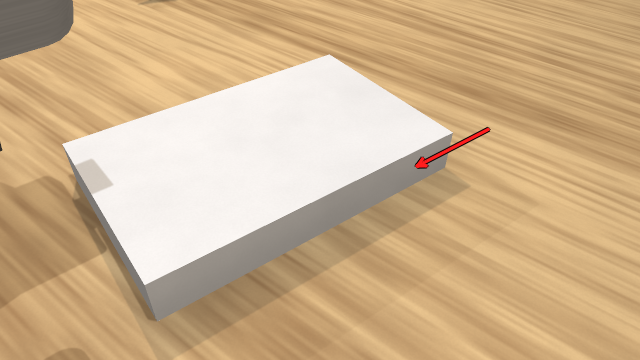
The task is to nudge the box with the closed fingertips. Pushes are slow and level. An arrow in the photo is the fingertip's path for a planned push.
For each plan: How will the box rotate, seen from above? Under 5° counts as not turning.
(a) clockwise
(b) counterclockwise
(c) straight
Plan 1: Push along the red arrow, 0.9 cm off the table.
a
